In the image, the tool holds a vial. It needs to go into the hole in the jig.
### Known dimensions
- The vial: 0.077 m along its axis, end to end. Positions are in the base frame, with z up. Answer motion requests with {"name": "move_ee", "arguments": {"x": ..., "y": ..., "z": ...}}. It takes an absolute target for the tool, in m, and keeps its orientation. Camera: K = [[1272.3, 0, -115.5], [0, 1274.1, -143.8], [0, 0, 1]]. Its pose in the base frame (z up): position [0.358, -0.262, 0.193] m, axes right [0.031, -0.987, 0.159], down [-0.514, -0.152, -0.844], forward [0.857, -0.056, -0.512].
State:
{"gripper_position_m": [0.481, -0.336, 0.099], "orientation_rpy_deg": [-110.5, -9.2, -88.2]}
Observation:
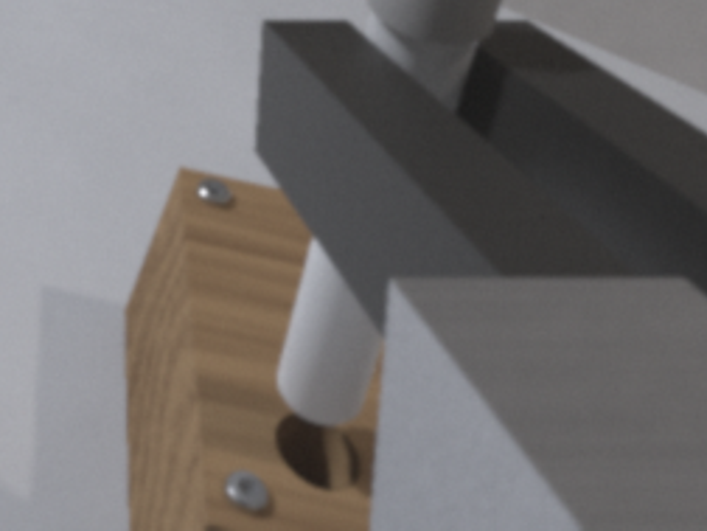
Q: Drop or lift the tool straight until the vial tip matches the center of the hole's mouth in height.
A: {"name": "move_ee", "arguments": {"x": 0.481, "y": -0.336, "z": 0.090}}

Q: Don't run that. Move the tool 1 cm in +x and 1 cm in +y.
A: {"name": "move_ee", "arguments": {"x": 0.491, "y": -0.326, "z": 0.099}}
